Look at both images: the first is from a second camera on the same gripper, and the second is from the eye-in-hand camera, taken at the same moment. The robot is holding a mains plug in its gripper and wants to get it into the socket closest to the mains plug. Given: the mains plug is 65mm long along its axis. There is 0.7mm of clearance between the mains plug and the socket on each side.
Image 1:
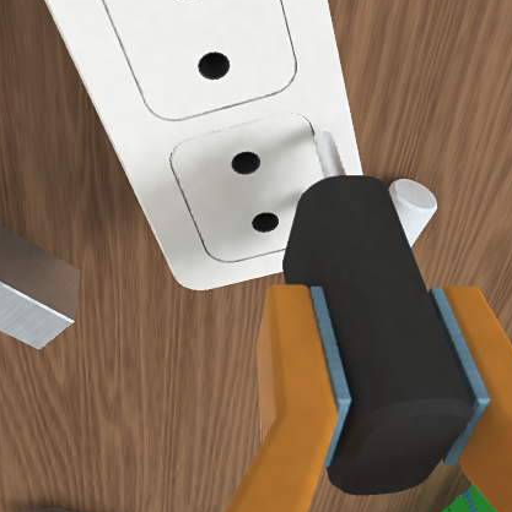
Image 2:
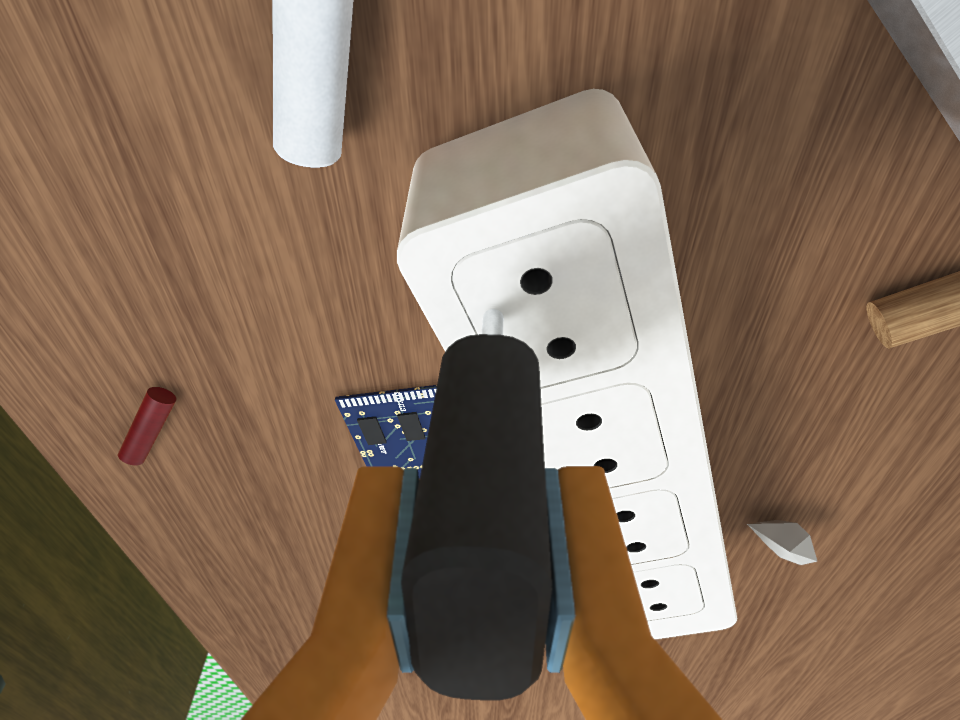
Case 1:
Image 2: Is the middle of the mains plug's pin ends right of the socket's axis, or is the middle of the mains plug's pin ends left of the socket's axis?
Left
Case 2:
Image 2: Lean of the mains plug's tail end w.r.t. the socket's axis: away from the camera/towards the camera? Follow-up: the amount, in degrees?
Towards, 8°
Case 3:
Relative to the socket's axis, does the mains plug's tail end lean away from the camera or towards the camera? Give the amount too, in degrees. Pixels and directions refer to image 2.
Towards, 8°
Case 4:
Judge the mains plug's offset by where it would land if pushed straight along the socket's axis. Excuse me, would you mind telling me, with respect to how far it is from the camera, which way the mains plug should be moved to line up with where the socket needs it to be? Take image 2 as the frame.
Nearer the camera
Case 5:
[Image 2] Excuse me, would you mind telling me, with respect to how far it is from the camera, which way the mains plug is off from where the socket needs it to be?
Too far from the camera
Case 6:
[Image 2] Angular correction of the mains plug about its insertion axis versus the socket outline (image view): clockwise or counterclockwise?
counterclockwise
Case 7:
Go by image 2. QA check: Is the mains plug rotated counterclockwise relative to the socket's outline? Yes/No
No
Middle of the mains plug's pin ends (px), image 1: (314, 168)
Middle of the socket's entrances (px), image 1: (256, 193)
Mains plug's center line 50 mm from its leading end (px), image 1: (374, 373)
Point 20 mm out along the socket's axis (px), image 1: (267, 255)
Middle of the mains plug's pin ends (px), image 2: (492, 354)
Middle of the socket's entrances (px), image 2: (549, 316)
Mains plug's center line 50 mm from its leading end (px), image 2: (481, 544)
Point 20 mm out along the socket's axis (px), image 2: (559, 383)
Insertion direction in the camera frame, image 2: [0.00, -0.67, 0.74]
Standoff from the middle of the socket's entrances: 1.6 mm
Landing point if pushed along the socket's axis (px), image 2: (492, 349)
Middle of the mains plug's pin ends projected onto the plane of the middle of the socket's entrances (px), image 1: (312, 163)
